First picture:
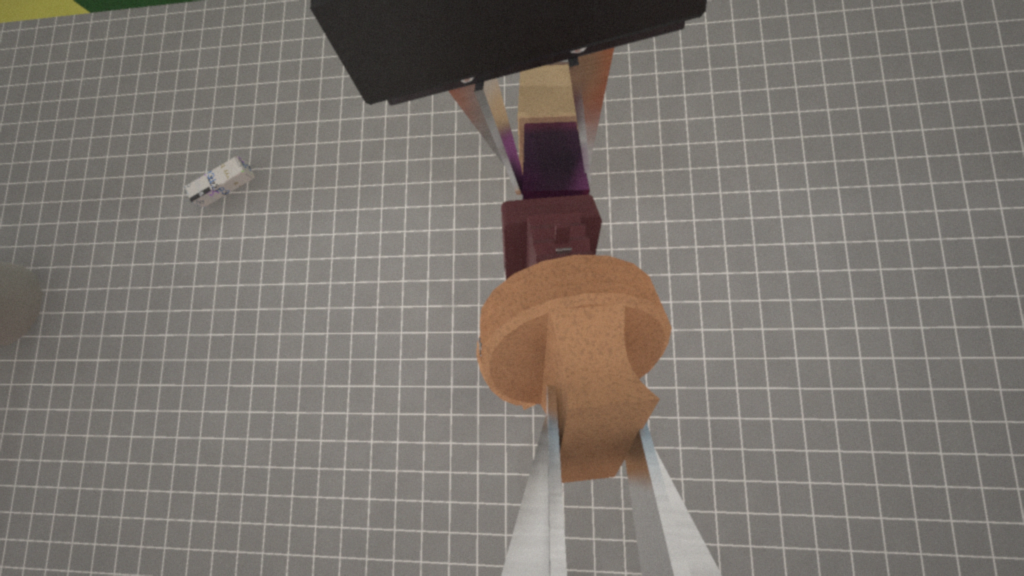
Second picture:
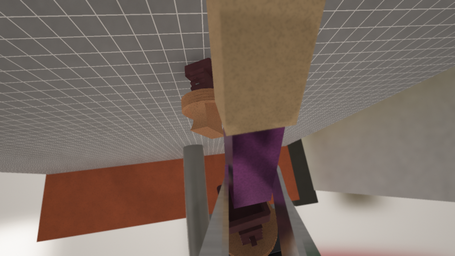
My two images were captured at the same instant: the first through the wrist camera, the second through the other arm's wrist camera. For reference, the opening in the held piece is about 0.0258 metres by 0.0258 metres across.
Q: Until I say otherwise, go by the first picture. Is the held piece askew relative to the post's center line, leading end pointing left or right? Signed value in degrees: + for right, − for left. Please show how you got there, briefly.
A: Leading end at (545, 233)
50 mm back along its center line: (571, 345)
If it were straight, that would be at (550, 337)
The difference has a component of 21.1 px right
At about 3.46 px/mm, that's 21.1 / 3.46 = 6.1 mm
Its back end leans asin(6.1 / 50) = 7° that way, so its leading end points left
Final answer: -7

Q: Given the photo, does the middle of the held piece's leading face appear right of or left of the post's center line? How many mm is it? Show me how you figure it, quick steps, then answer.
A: Leading end at (545, 233), post at (555, 218)
Gap along the axis ≈ 10.6 mm
Pushed straight on, it lands at (544, 217)
Its miss has a component of 10.1 px left
Scale that way ≈ 2.54 px/mm
Offset = 10.1 / 2.54 = 4.0 mm
Final answer: Left, 4.0 mm

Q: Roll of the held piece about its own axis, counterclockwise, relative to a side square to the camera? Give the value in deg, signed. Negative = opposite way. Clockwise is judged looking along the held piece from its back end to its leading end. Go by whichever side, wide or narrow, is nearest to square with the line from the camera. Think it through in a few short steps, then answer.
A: Across its leading end, its midline runs from (502, 236) to (588, 229)
Square to the camera, that would run from (503, 243) to (588, 222)
So it's rolled about 12° clockwise
Final answer: -12

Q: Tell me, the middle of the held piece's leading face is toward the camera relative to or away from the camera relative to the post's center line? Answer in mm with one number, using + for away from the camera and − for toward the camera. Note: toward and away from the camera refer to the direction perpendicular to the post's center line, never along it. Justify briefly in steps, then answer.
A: The first picture: leading end at (545, 233), post at (555, 218)
The second picture: leading end at (241, 198), post at (247, 188)
Let g be the gap along the axis, d the offset away from the first picture's camera, and s the offset to the right in the first picture
s ≈ -4.0 mm
In the first picture it looks 5.1 mm out along the axis: 0.57 g + 0.82 d + 0.02 s = 5.1
In the second picture it looks 7.8 mm out along the axis: 0.57 g - 0.79 d - 0.22 s = 7.8
Solving: g = 10.6 mm, d = -1.1 mm
Final answer: -1.1

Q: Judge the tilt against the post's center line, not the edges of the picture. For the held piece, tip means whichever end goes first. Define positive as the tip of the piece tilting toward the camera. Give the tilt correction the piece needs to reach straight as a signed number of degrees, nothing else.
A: -5
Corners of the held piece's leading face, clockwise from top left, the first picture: (500, 200), (594, 193), (583, 260), (503, 266)
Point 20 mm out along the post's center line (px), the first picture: (557, 250)
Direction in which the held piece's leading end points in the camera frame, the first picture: [-0.10, -0.75, 0.65]
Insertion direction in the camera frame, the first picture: [0.03, -0.70, 0.71]
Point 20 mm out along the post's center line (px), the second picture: (246, 203)
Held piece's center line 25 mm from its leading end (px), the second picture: (244, 212)
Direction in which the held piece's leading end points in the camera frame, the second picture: [-0.14, -0.72, -0.67]
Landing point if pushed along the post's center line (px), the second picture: (241, 190)

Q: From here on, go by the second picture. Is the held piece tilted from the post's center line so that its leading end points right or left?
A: Left

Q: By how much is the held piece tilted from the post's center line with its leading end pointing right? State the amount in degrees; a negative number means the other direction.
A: -5
